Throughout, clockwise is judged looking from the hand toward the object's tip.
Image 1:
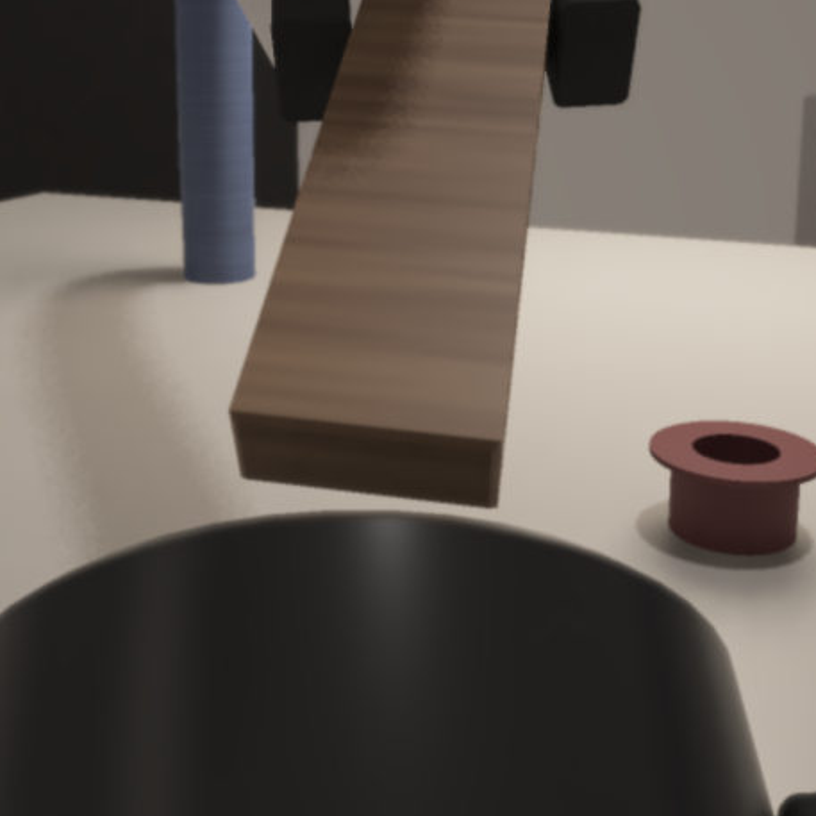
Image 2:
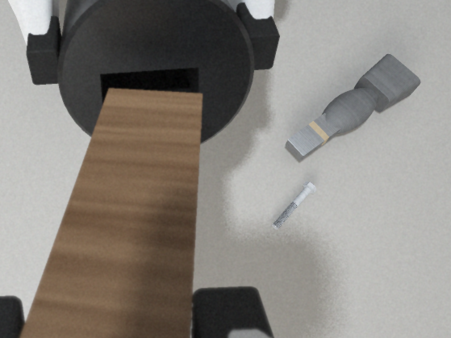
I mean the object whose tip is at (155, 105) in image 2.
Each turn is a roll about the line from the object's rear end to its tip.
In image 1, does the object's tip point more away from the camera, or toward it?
Toward
